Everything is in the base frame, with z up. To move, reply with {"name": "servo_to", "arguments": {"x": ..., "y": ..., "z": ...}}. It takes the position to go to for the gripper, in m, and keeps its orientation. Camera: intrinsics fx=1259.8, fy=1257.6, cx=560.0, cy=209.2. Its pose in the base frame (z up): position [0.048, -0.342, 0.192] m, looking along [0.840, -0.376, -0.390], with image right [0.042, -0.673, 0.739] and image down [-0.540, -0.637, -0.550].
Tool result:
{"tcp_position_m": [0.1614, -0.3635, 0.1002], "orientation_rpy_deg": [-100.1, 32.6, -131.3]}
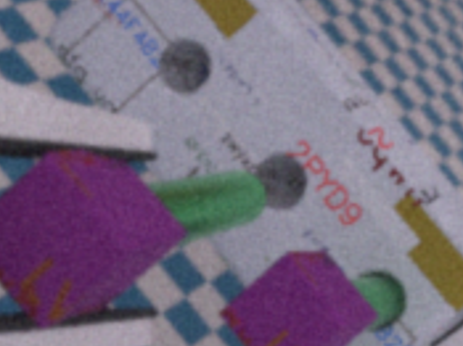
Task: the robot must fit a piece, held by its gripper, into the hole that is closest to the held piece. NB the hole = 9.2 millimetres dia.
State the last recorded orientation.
[-100.1, 32.6, -131.3]
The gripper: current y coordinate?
-0.3635
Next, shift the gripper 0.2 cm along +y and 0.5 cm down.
{"name": "servo_to", "arguments": {"x": 0.1614, "y": -0.3615, "z": 0.0952}}
